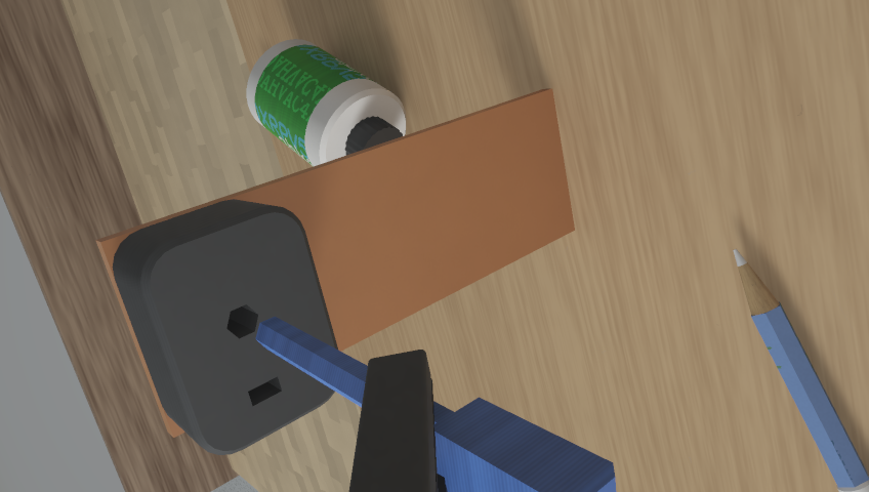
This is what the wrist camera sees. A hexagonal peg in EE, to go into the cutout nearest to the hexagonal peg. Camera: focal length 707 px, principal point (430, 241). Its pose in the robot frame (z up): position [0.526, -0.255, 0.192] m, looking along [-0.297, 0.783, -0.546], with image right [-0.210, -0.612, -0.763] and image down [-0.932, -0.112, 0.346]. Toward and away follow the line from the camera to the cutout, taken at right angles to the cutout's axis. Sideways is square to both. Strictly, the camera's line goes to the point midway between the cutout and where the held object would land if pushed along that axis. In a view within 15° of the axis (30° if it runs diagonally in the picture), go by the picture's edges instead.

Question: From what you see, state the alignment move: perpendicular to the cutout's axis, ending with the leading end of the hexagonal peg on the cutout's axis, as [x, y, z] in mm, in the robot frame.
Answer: [-2.3, 0.0, -1.3]
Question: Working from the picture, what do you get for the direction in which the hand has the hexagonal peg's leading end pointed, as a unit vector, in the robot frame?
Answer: [0.07, 1.00, 0.02]
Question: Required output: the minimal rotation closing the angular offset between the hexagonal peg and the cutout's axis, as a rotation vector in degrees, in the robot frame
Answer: [-1, 0, 4]
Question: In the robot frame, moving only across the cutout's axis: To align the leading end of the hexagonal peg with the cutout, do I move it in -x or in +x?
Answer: -x
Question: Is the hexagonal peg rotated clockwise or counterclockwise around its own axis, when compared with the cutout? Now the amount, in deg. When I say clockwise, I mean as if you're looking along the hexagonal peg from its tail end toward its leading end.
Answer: Clockwise, 2°
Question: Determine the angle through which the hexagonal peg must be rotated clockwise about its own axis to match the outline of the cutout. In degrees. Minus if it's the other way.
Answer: -2
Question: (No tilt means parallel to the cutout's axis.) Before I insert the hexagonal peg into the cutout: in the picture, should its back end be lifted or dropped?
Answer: Lifted
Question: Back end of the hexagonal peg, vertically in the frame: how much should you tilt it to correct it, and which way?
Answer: 2°, up
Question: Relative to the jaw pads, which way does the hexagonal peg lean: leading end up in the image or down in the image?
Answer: Up
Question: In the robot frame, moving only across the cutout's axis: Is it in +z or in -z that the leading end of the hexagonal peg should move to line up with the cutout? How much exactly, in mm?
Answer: -z, 1 mm
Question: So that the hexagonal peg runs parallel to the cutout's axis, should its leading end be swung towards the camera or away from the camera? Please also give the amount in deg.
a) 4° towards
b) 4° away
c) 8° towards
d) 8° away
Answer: b
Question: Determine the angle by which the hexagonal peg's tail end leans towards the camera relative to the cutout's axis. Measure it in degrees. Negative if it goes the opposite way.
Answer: -4
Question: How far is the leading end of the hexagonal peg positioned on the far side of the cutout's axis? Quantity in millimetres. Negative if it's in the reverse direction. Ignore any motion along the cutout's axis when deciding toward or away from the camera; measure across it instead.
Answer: -3
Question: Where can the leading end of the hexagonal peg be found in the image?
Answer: (270, 332)
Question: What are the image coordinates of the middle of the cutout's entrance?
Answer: (242, 321)
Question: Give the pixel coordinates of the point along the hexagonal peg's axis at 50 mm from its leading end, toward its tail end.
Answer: (418, 417)
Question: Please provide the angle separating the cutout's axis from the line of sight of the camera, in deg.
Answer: 26°
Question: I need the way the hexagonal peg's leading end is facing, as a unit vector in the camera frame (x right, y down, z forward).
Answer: [-0.64, -0.17, 0.75]
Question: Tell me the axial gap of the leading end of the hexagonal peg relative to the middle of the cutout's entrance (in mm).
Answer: 19 mm
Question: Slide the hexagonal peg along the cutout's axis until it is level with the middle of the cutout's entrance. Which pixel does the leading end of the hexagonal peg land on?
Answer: (234, 314)
